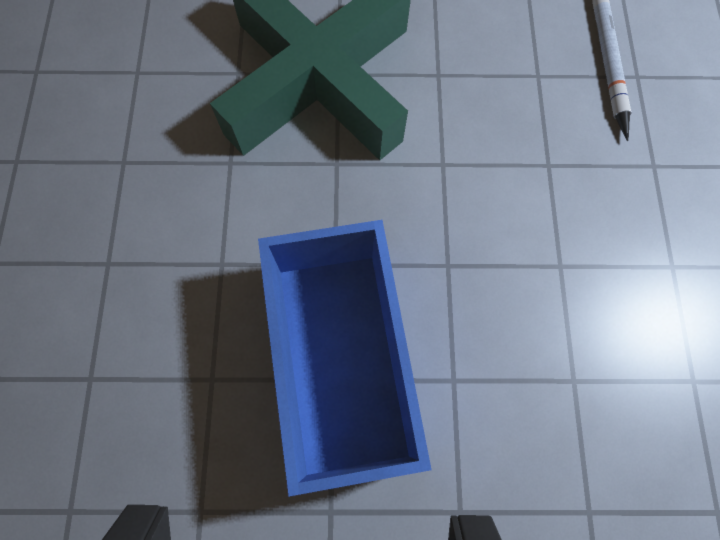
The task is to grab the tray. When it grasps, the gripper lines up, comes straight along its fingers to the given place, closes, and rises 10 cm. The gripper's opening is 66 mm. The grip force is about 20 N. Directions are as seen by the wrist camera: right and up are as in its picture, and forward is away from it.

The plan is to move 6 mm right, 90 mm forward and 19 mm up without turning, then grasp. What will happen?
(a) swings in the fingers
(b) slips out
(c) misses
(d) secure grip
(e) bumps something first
d
